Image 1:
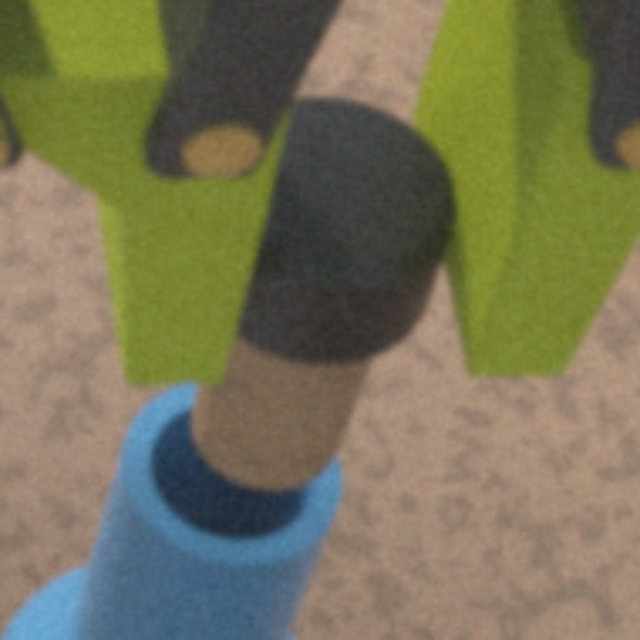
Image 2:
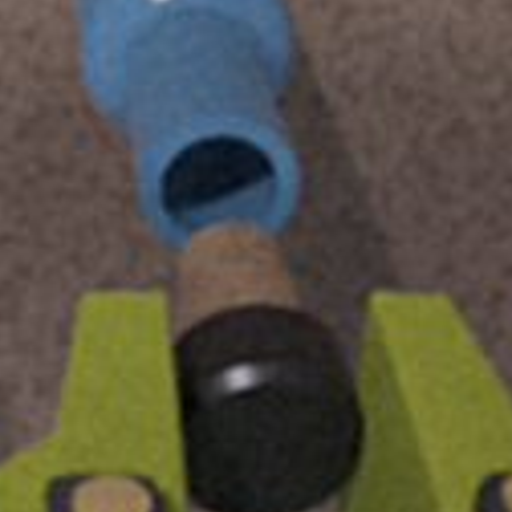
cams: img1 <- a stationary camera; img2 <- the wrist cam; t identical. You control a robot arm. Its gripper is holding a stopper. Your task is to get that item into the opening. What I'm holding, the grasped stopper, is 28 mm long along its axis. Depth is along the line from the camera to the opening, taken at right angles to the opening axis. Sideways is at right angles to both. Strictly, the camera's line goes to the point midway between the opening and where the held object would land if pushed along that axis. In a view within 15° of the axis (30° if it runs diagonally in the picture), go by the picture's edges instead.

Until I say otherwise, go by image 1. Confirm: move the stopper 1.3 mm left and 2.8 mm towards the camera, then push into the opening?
Not yet. That move goes the wrong way. Move the stopper 1.3 mm left and 2.8 mm away from the camera. Then push it straight in.
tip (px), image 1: (266, 427)
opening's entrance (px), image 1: (231, 470)
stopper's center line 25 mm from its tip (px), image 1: (328, 207)
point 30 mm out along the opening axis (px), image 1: (313, 228)
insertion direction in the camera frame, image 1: [-0.04, 0.54, 0.84]
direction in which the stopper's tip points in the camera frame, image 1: [-0.02, 0.57, 0.82]
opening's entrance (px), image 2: (219, 187)
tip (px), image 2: (231, 269)
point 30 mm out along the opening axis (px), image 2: (260, 371)
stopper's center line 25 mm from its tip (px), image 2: (262, 433)
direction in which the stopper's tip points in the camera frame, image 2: [0.00, -0.59, 0.81]
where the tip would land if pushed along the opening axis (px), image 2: (218, 213)
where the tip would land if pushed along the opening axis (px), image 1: (239, 505)
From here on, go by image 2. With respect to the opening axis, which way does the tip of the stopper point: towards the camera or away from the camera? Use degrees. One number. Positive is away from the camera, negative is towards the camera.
2.4
